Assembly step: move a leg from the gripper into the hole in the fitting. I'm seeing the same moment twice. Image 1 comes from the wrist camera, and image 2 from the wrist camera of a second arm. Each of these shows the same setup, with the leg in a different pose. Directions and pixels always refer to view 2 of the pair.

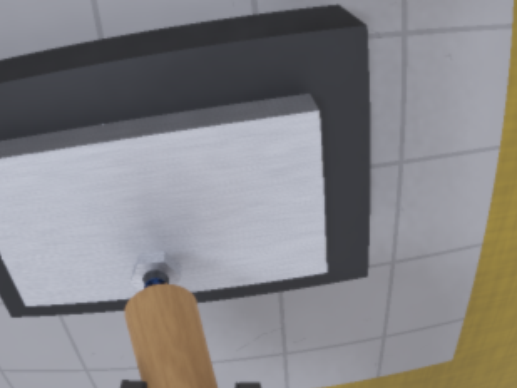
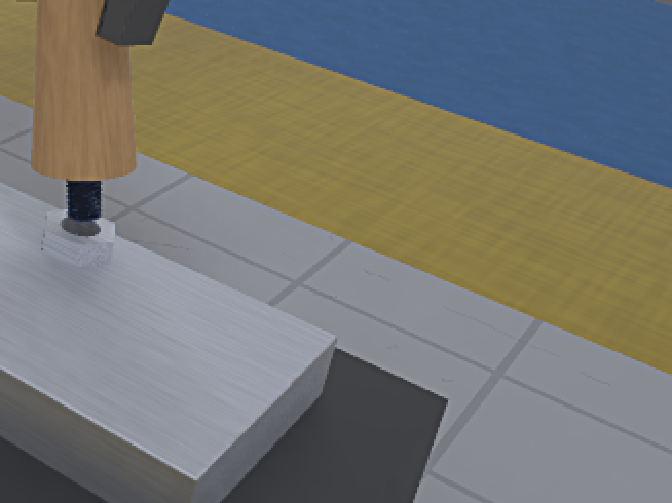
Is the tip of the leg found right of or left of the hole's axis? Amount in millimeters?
0 mm

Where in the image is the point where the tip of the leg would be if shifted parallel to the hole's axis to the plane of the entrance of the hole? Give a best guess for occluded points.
(82, 226)

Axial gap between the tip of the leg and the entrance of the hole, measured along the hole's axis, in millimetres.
3 mm

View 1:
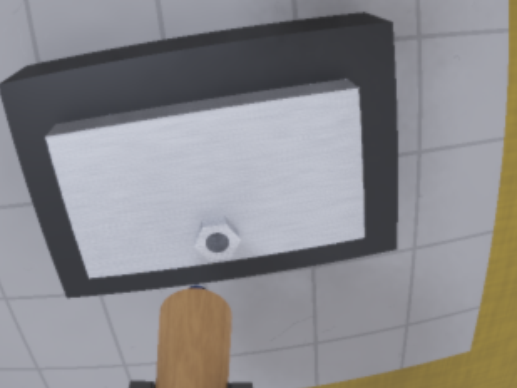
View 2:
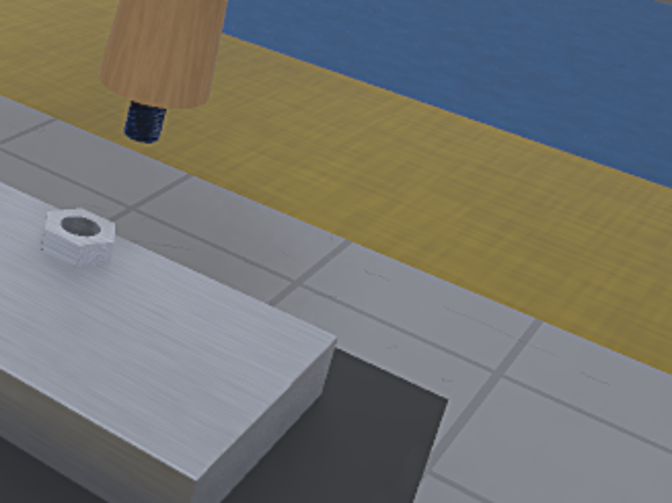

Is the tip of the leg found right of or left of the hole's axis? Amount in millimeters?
right, 9 mm

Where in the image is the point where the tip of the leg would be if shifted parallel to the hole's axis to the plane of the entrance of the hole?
(120, 236)

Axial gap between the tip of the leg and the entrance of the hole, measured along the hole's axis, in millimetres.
25 mm
